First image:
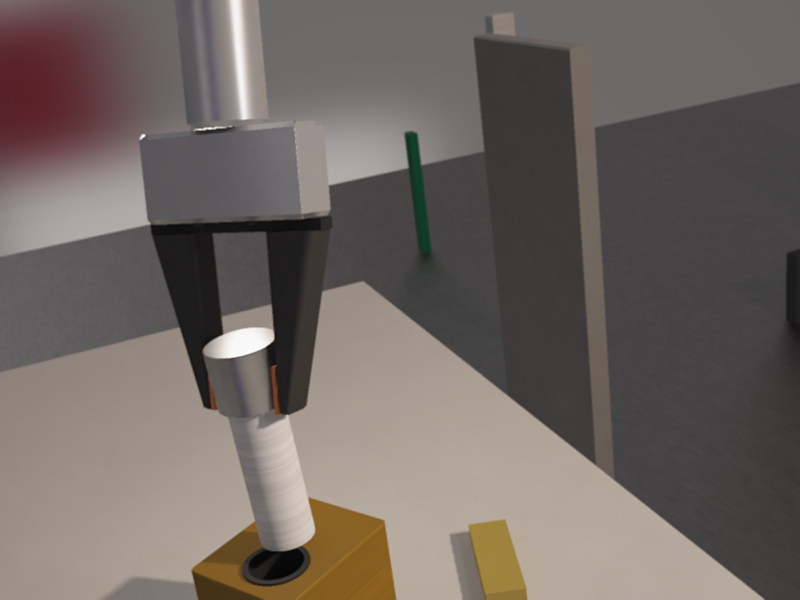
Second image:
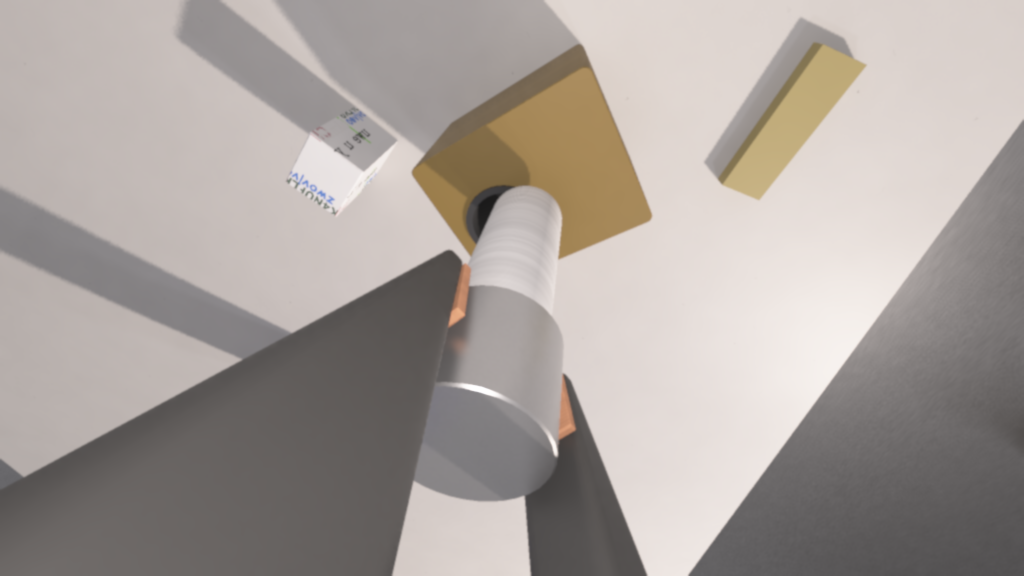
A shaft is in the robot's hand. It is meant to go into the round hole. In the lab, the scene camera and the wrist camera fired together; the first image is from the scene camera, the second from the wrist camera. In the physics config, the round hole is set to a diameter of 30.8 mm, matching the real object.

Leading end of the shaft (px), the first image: [287, 534]
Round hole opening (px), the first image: [276, 562]
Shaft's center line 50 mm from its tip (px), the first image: [267, 454]
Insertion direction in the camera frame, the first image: [0.12, 0.93, 0.35]
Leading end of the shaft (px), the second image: [526, 219]
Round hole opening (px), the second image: [505, 224]
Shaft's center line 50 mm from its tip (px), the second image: [509, 281]
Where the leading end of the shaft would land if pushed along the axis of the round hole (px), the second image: [528, 210]
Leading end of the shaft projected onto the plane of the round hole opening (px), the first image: [290, 549]

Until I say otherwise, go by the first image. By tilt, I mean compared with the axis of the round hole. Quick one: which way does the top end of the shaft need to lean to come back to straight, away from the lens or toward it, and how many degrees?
Toward the lens, 2°

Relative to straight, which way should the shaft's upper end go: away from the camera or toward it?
Its upper end should go toward the camera.

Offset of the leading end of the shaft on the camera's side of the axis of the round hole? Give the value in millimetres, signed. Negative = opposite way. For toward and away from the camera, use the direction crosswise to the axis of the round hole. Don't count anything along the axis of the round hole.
-9.5

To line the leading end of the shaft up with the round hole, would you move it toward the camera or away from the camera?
Toward

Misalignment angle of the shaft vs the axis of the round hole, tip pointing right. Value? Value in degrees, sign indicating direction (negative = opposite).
3

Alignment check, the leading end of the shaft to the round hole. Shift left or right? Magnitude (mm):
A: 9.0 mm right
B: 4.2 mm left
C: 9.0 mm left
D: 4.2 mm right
C

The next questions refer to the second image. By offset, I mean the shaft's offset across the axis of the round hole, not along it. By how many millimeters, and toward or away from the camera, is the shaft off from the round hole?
9.3 mm toward the camera.

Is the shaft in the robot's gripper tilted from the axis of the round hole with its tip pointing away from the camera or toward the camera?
Away

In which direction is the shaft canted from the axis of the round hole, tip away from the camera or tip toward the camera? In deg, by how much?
Away, 2°
